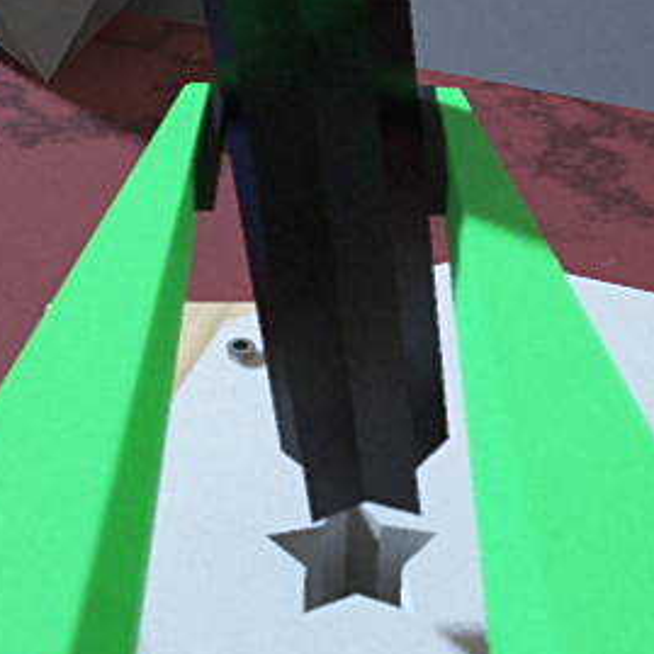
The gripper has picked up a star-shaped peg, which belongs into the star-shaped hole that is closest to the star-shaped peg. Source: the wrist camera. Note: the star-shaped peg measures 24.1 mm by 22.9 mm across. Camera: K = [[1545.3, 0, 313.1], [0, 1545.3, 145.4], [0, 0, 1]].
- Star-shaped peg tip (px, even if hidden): (366, 471)
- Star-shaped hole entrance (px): (353, 555)
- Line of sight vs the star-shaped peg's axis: 44°
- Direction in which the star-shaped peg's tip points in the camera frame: [0.11, 0.83, 0.55]
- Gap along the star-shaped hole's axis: 14.1 mm
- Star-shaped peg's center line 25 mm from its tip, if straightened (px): (372, 330)
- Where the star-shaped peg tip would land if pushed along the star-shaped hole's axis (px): (362, 543)

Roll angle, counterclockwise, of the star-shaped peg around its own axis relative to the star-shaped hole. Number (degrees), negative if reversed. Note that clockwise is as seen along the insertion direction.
-3

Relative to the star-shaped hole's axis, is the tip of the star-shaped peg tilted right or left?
Right

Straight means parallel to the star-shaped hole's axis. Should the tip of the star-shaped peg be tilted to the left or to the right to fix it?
The tip should be tilted to the left.

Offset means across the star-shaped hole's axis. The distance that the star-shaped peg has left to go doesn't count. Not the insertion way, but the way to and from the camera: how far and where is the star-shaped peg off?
2.4 mm too far from the camera

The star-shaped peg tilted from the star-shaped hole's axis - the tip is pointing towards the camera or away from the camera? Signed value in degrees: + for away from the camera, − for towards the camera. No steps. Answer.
3

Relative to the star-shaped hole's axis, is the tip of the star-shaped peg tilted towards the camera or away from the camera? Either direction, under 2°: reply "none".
Away
